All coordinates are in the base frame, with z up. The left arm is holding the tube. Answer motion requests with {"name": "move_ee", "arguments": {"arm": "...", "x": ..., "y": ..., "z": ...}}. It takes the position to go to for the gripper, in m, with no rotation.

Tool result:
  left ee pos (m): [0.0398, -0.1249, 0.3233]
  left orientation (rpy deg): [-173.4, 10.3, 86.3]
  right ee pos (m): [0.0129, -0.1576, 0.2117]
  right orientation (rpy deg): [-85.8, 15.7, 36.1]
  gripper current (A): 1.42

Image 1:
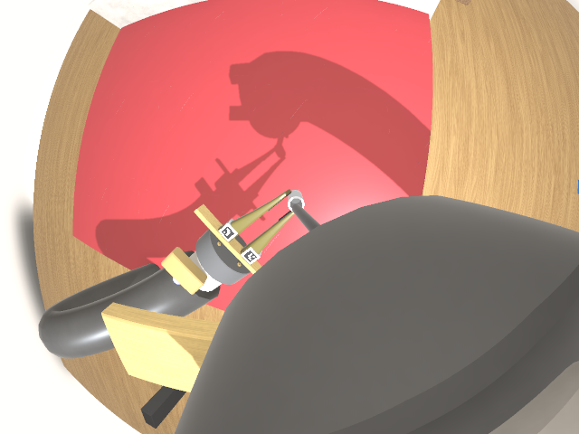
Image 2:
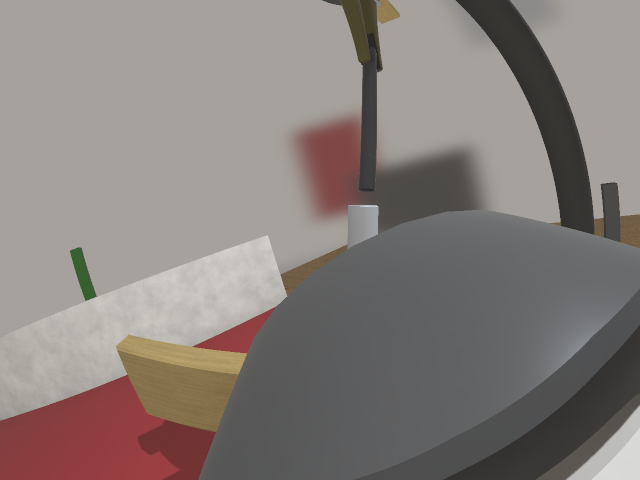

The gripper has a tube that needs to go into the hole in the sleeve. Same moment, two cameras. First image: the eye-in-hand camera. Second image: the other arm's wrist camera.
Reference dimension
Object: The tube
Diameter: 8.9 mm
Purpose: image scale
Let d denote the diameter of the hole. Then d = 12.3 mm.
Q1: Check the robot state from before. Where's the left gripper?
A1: [0.0398, -0.1249, 0.3233]
